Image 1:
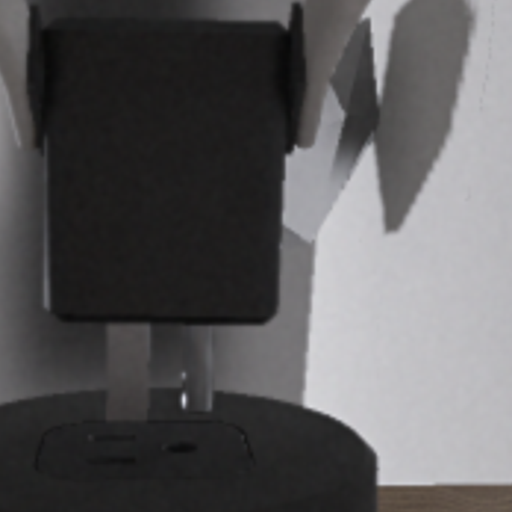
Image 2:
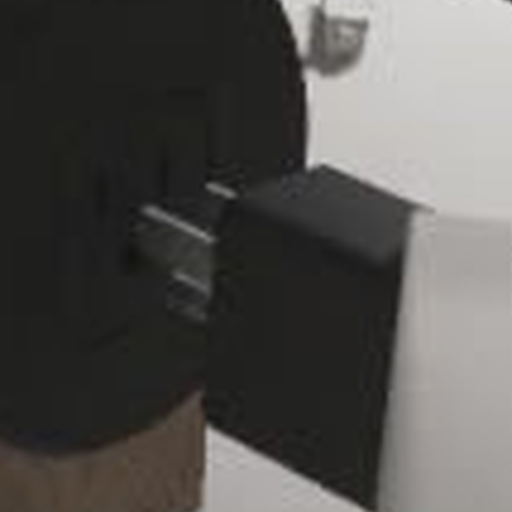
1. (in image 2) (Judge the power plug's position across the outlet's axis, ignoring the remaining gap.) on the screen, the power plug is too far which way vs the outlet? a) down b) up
a
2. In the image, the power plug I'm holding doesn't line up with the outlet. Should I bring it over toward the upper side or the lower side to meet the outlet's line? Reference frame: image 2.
upper
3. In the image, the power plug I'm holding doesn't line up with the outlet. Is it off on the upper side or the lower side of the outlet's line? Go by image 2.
lower
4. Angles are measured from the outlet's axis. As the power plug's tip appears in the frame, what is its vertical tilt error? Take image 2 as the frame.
Tip tilted up
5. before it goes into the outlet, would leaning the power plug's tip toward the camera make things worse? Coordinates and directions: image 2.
no
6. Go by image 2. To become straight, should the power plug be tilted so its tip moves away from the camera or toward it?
It should be tilted so its tip moves toward the camera.
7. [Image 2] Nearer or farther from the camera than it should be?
farther
